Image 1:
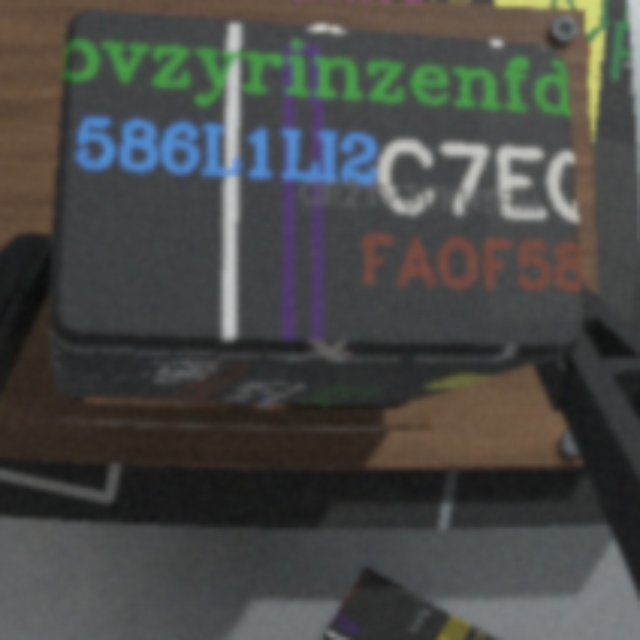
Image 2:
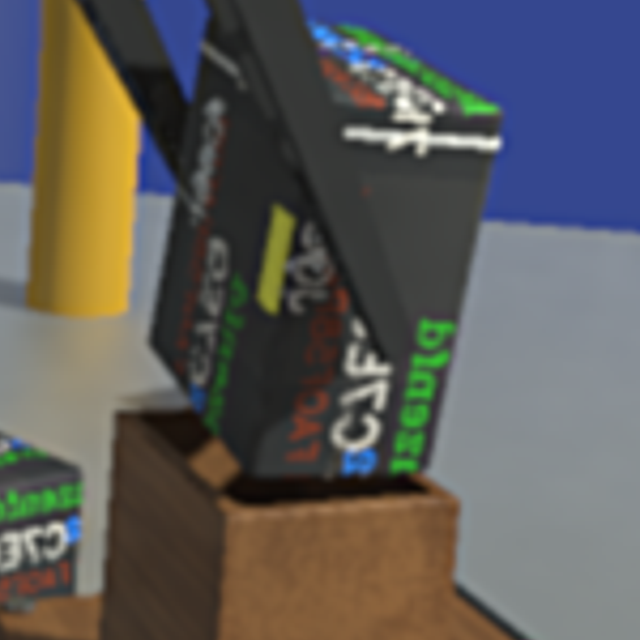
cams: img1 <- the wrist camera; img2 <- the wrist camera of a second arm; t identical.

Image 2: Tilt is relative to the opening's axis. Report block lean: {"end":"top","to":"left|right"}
{"end":"top","to":"right"}
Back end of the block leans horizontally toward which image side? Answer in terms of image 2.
Right
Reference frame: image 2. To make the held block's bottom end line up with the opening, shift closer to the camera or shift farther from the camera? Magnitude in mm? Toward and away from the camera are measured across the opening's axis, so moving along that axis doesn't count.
0.0 mm
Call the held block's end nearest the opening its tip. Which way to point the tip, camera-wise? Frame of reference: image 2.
Toward the camera.
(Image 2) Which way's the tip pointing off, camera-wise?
Away from the camera.
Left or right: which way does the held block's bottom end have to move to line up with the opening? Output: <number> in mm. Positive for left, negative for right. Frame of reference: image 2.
0.0
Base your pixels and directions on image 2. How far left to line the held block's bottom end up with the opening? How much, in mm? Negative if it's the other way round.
0.0
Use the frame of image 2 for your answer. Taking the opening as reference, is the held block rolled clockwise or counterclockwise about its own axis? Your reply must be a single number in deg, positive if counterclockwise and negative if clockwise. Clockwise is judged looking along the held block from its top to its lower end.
1
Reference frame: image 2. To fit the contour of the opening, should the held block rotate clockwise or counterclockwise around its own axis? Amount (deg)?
1° clockwise
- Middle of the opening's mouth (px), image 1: (239, 296)
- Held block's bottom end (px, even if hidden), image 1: (238, 290)
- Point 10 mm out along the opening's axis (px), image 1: (238, 288)
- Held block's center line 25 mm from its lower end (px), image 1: (267, 255)
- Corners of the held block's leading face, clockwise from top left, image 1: (69, 177), (404, 195), (408, 399), (60, 390)
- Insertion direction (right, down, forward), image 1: [-0.04, 0.24, 0.97]
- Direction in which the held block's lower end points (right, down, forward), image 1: [-0.19, 0.29, 0.94]
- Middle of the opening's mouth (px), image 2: (277, 451)
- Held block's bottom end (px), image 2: (281, 407)
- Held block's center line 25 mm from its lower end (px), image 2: (308, 267)
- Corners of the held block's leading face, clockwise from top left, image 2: (148, 347), (309, 349), (426, 473), (247, 477)
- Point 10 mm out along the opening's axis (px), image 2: (282, 392)
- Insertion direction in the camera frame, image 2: [-0.08, 1.00, 0.05]
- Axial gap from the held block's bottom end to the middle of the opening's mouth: 7.5 mm
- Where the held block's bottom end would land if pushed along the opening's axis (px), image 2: (278, 451)
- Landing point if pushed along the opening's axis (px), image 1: (239, 296)
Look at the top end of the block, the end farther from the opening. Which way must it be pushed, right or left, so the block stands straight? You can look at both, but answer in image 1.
Left
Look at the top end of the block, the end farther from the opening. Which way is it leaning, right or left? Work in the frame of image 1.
Right
